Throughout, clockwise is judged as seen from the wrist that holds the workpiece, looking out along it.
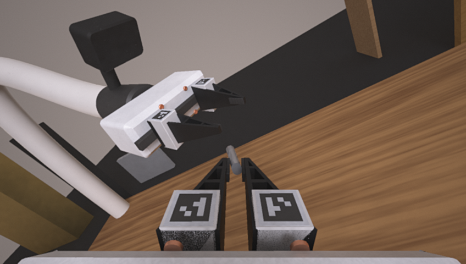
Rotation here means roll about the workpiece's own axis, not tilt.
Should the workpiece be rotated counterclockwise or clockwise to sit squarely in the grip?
Clockwise
